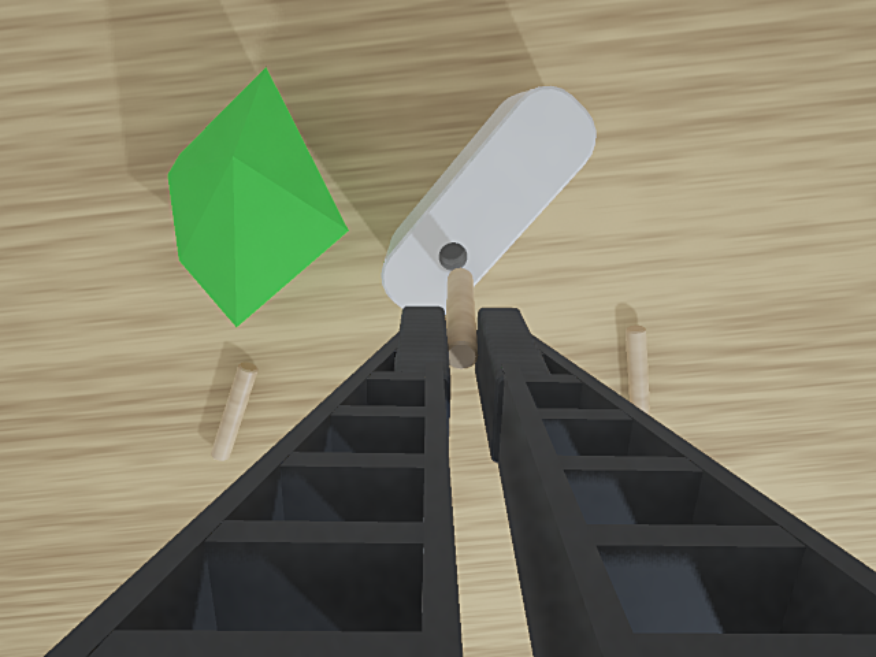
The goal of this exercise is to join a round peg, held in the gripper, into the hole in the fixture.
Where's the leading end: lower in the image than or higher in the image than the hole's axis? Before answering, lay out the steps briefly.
Leading end at (460, 279), hole at (453, 256)
Gap along the axis ≈ 3.0 mm
Pushed straight in, it lands at (459, 276)
Its miss has a component of 19.4 px down in the image
Scale that way ≈ 3.73 px/mm
Offset = 19.4 / 3.73 = 5.2 mm
=> Lower

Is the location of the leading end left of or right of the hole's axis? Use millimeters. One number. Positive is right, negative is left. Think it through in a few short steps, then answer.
Leading end at (460, 279), hole at (453, 256)
Gap along the axis ≈ 3.0 mm
Pushed straight in, it lands at (459, 276)
Its miss has a component of 6.8 px right
Scale that way ≈ 3.81 px/mm
Offset = 6.8 / 3.81 = 1.8 mm
=> 1.8

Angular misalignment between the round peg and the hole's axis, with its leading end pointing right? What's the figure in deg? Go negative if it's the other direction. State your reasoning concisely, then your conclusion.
Leading end at (460, 279)
30 mm back along its center line: (461, 335)
If it were straight, that would be at (467, 316)
The difference has a component of 6.5 px left
At about 4.76 px/mm, that's 6.5 / 4.76 = 1.4 mm
Its tail end leans asin(1.4 / 30) = 3° that way, so its leading end points right
=> 3

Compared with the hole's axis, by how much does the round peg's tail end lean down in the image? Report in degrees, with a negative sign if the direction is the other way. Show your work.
Leading end at (460, 279)
30 mm back along its center line: (461, 335)
If it were straight, that would be at (467, 316)
The difference has a component of 19.2 px down in the image
At about 4.47 px/mm, that's 19.2 / 4.47 = 4.3 mm
Its tail end leans asin(4.3 / 30) = 8° that way, so its leading end points up in the image
=> 8

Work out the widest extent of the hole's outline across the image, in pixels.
29

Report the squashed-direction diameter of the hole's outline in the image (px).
28

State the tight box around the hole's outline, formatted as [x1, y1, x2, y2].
[438, 242, 467, 270]

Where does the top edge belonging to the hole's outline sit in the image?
(453, 242)

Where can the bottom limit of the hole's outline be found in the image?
(453, 270)

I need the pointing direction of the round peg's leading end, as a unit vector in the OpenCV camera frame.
[0.03, -0.48, 0.88]

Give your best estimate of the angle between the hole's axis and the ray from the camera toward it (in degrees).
13
